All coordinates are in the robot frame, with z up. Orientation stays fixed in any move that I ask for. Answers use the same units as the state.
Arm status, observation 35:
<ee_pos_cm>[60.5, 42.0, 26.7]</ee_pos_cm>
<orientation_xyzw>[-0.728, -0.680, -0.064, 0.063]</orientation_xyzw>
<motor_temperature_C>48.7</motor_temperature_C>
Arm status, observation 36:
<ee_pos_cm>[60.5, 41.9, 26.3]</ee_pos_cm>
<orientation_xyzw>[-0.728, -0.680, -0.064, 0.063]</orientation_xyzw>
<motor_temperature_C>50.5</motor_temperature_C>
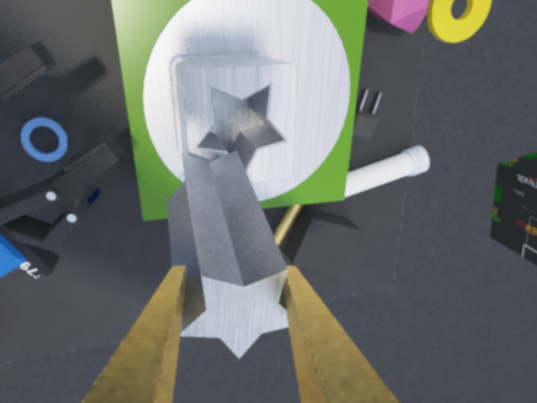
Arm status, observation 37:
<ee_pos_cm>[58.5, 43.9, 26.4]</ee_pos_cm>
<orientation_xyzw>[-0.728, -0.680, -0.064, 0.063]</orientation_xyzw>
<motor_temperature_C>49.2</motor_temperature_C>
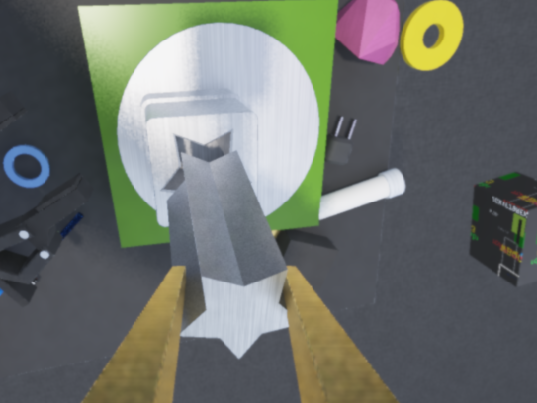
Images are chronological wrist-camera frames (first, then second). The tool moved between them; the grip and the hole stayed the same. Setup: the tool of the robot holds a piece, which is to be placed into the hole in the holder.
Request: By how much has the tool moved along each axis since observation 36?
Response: [-2.0, 2.0, 0.1]

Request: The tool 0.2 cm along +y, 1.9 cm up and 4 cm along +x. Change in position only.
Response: [4.0, 0.2, 1.9]
